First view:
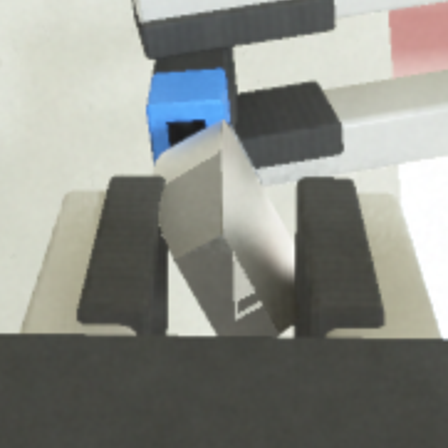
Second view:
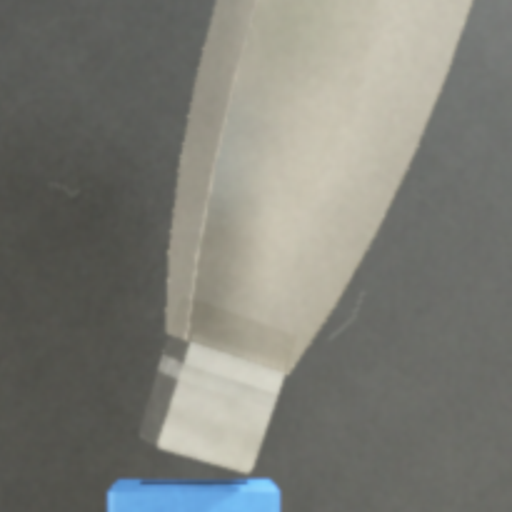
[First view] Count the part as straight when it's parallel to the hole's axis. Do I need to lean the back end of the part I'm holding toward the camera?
No.

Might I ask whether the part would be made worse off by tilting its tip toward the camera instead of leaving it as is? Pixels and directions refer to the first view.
No

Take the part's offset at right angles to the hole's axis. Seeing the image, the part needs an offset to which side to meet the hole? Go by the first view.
The left

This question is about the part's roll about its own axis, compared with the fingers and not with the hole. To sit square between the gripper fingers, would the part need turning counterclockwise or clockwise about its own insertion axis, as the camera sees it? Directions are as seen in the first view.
Clockwise

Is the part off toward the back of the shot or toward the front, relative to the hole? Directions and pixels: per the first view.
Toward the front

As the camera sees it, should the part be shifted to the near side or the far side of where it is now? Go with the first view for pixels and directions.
the far side

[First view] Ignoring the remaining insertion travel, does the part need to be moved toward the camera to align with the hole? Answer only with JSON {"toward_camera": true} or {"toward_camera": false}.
{"toward_camera": false}

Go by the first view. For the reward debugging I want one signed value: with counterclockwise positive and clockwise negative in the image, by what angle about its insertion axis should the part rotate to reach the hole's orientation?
-24°

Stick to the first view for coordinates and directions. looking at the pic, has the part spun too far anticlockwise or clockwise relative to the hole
anticlockwise
